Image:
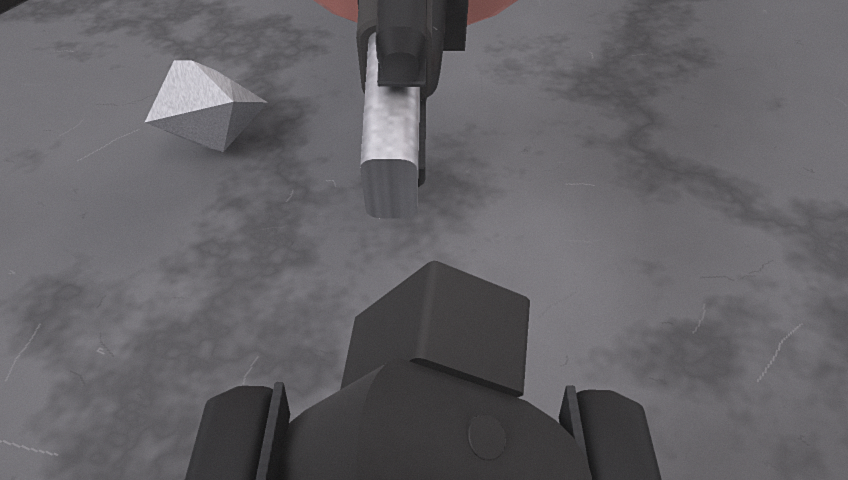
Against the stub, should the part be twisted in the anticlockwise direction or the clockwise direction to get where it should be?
anticlockwise

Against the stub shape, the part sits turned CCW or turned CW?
CW

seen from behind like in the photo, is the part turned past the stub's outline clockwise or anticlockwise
clockwise

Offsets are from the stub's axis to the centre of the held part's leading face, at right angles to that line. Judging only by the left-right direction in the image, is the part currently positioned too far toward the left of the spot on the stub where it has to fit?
No

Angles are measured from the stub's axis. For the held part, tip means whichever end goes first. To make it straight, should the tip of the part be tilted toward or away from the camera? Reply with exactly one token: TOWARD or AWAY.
TOWARD

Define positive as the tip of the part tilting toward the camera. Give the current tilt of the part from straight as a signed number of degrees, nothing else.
-2.0

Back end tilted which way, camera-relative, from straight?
Toward the camera.

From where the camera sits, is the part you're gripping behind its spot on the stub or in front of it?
In front

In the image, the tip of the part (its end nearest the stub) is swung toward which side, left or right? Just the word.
right

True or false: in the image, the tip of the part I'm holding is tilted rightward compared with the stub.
True

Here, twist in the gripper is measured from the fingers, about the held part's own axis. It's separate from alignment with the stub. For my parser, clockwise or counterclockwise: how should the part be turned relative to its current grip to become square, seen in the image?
counterclockwise
